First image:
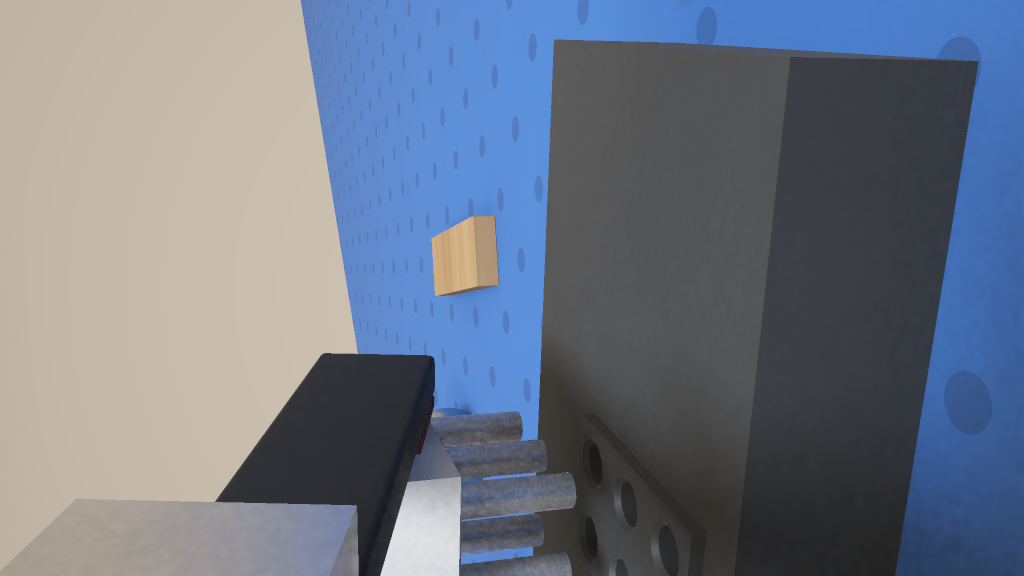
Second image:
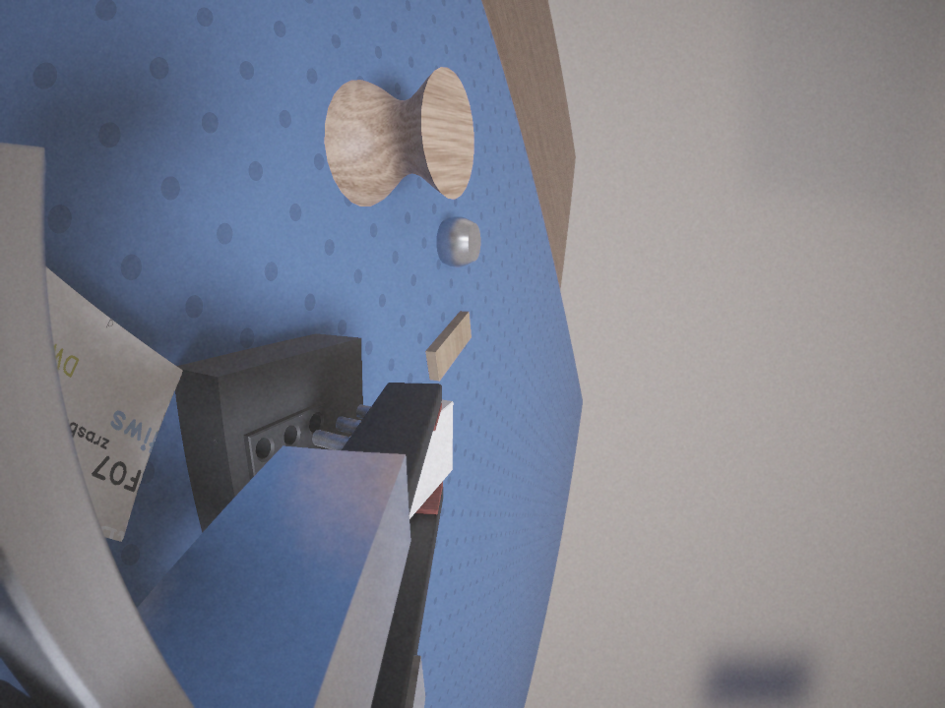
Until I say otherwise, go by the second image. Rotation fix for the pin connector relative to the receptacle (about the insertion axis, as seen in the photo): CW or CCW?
CW
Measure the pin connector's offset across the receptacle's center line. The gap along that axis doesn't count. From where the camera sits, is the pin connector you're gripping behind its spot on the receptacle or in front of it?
Behind
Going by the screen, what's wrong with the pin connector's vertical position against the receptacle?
It's high
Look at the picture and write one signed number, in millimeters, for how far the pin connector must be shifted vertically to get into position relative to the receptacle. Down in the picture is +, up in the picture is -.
+7.7 mm
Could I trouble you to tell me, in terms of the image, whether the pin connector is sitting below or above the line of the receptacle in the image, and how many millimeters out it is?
Above, 7.7 mm
